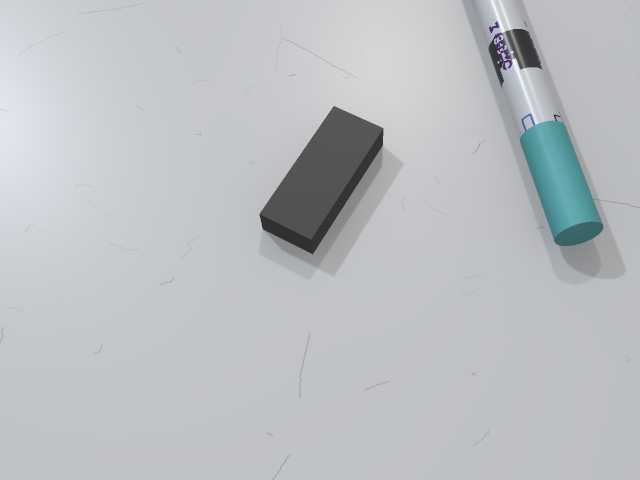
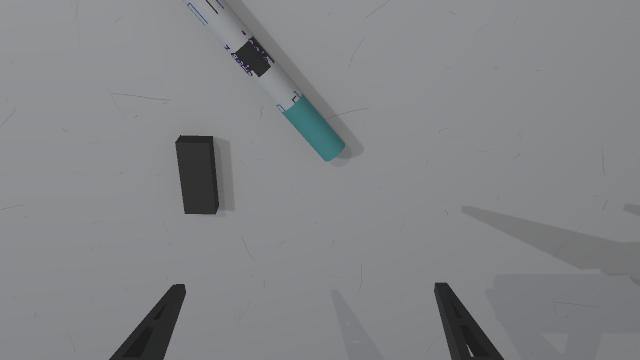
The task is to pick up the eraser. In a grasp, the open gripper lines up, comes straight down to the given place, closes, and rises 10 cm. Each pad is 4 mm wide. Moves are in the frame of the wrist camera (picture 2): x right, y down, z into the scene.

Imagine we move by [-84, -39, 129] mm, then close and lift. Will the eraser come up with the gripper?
Yes.

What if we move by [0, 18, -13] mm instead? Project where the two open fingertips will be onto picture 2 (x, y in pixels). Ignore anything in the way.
[174, 352] and [444, 351]

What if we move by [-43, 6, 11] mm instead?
[82, 298] and [314, 296]
